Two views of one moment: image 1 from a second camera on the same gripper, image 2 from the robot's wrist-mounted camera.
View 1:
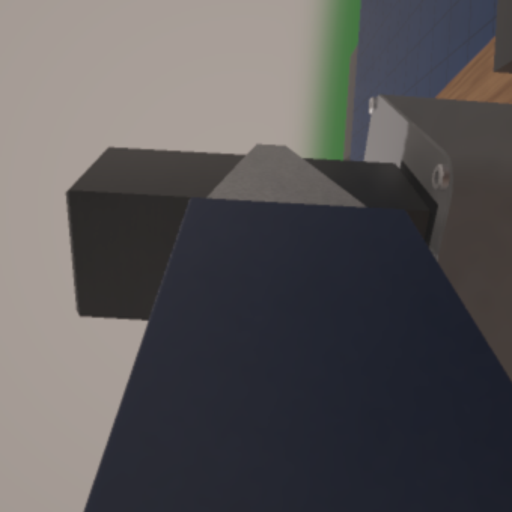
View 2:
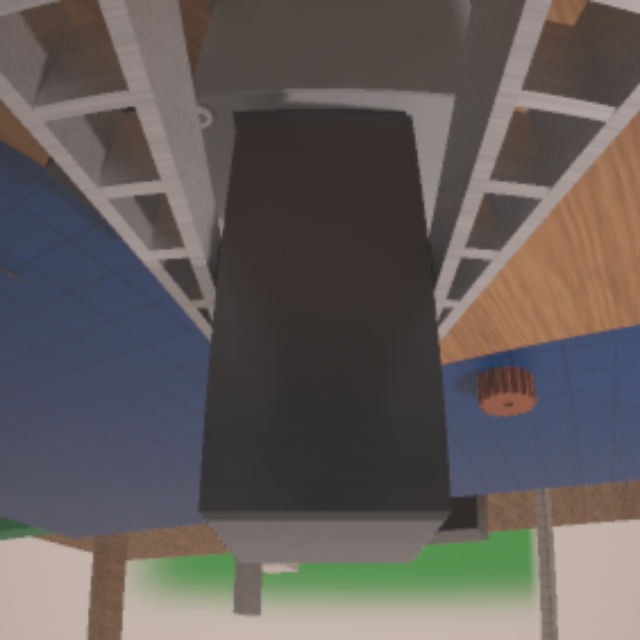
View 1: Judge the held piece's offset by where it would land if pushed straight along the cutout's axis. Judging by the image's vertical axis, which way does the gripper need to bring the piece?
Up

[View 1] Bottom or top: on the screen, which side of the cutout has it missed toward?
bottom
